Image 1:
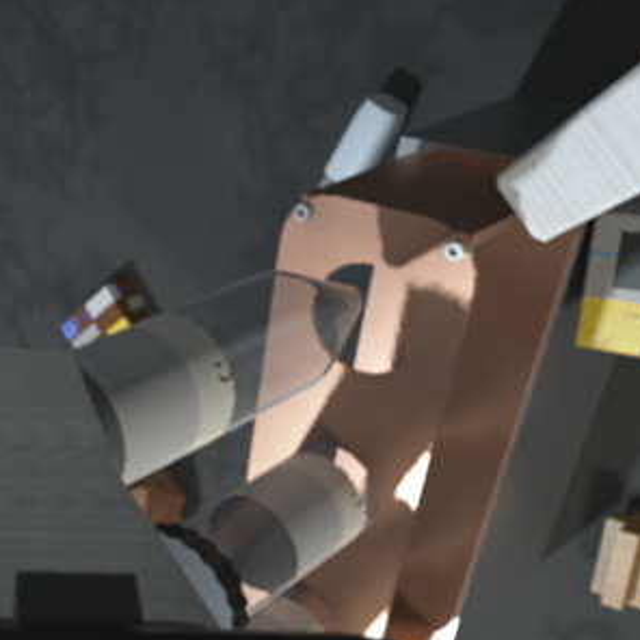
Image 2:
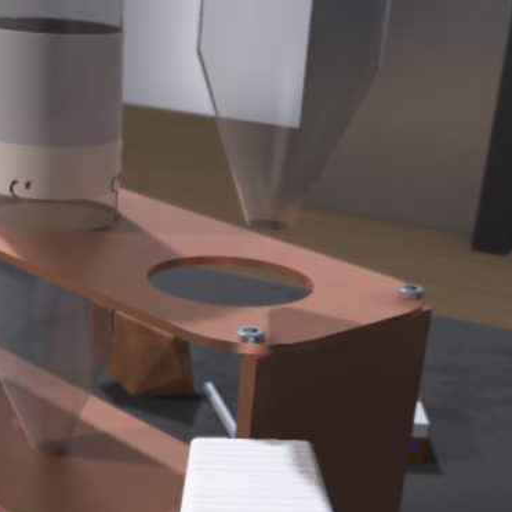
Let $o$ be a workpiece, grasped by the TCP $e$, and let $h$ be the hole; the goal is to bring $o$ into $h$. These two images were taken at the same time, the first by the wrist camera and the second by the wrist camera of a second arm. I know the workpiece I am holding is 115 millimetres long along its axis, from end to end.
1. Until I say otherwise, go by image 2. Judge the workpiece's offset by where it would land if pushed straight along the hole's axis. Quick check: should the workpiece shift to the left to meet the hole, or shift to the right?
It should shift to the left.

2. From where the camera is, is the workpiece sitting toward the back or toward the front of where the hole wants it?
front

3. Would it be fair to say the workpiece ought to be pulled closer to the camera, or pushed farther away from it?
pushed
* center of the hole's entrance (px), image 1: (363, 319)
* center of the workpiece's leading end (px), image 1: (349, 300)
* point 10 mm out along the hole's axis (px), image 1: (339, 332)
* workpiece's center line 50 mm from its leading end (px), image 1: (202, 368)
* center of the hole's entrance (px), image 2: (230, 279)
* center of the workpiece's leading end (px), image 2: (268, 224)
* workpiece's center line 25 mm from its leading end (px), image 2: (288, 56)
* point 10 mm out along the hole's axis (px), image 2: (235, 220)
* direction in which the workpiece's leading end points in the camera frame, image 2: [-0.09, 0.89, 0.44]
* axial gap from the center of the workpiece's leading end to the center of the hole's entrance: 11.7 mm
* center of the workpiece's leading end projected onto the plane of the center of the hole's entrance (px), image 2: (262, 296)
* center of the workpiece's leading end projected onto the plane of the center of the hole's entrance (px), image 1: (377, 286)
